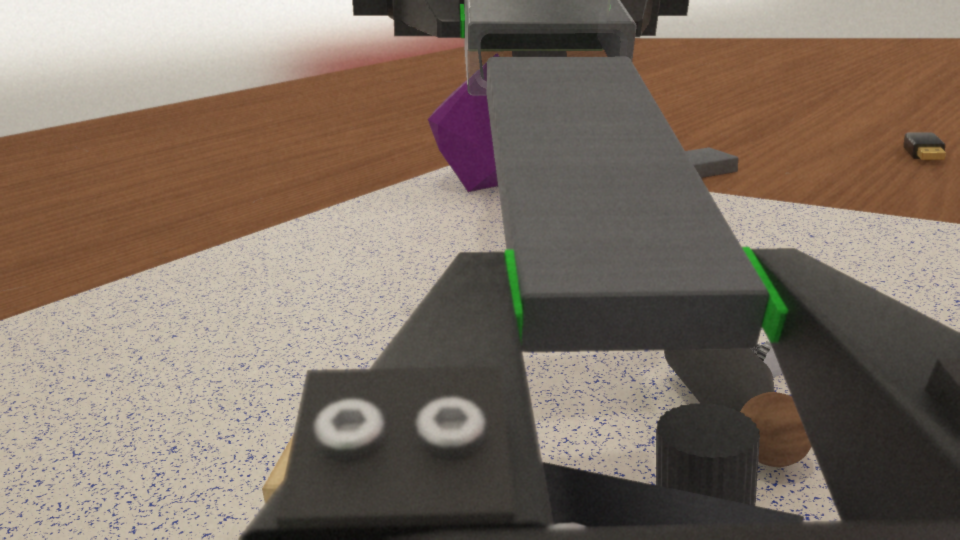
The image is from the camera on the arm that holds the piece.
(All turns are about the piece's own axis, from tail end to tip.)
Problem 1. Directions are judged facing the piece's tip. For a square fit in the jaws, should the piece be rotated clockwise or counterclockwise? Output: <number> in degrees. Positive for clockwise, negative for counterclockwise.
0
